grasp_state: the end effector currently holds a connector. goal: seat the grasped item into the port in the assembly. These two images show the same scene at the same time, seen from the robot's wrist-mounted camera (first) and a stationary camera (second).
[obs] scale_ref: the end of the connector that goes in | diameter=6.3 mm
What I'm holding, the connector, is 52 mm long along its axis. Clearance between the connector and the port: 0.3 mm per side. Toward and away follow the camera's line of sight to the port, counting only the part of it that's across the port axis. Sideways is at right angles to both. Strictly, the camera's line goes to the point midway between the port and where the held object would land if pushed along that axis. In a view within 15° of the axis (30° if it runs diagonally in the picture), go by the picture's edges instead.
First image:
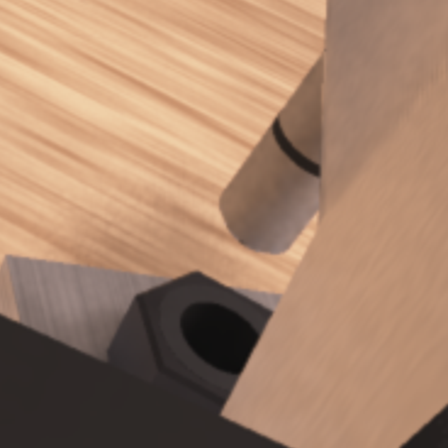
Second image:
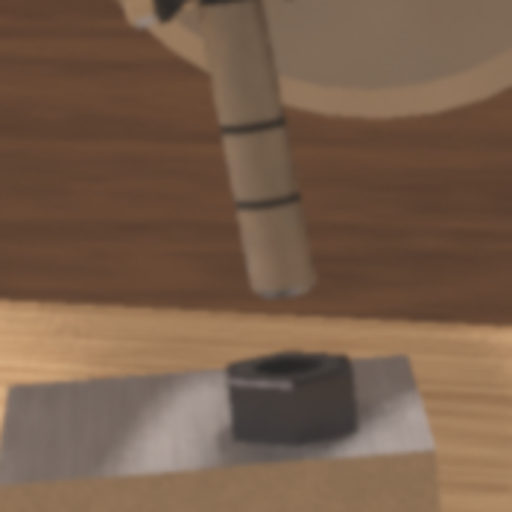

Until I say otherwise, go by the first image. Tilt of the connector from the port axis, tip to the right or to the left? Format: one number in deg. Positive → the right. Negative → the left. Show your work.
Tip at (249, 228)
10 mm back along its center line: (317, 136)
If it were straight, that would be at (303, 128)
The difference has a component of 15.7 px to the right
At about 14.18 px/mm, that's 15.7 / 14.18 = 1.1 mm
Its rear end leans asin(1.1 / 10) = 6° that way, so its tip points to the left
Answer: -6
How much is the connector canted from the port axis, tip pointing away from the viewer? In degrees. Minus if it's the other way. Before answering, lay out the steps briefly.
If it were straight, the connector would be seen about 55° from end-on
It's seen about 55° from end-on
Its rear end leans 55 - 55 = 0°
Answer: 0
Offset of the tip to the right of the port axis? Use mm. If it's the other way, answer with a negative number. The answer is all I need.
-2.1
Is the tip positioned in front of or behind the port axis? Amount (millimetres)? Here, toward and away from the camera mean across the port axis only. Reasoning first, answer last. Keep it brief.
The first image: tip at (249, 228), port at (222, 338)
The second image: tip at (286, 293), port at (288, 366)
Let g be the gap along the axis, d the offset away from the first image's camera, and s the offset to the right in the first image
s ≈ -2.1 mm
In the first image it looks 7.8 mm out along the axis: 0.78 g + 0.62 d + 0.01 s = 7.8
In the second image it looks 7.3 mm out along the axis: 0.97 g - 0.2 d + 0.14 s = 7.3
Solving: g = 8.3 mm, d = 2.2 mm
Answer: 2.2 mm behind
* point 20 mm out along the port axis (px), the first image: (332, 139)
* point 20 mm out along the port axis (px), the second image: (269, 171)
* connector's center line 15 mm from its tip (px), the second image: (257, 144)
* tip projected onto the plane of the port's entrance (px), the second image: (294, 373)
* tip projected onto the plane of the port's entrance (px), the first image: (207, 307)
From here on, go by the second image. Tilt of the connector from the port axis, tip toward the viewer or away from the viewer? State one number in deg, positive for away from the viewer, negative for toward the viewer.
-4
